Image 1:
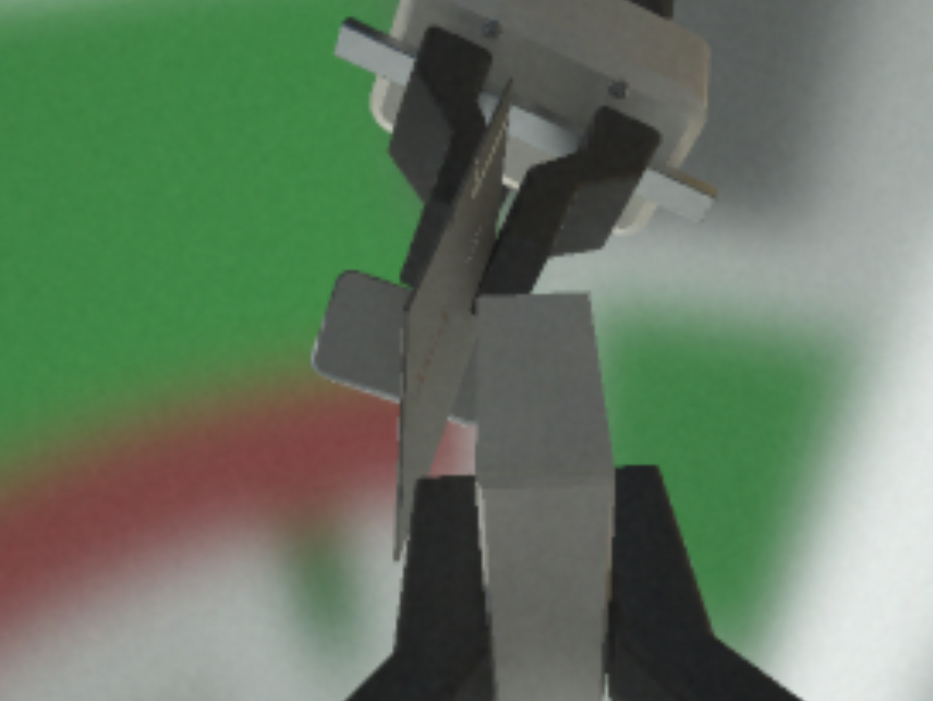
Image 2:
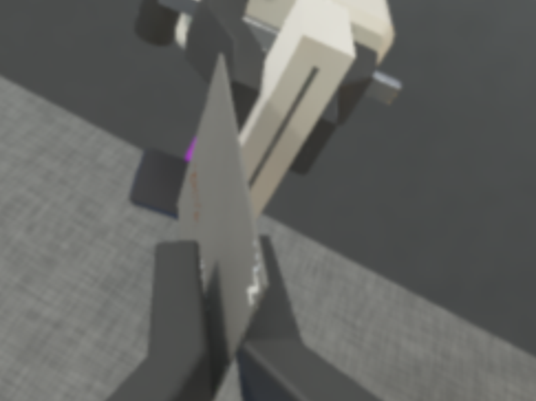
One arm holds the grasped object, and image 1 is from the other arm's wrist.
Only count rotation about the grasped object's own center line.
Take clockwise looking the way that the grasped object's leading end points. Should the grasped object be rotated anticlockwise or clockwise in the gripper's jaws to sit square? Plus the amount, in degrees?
16° anticlockwise
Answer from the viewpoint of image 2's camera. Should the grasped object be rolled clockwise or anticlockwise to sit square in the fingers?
anticlockwise
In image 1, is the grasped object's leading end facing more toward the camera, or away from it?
toward
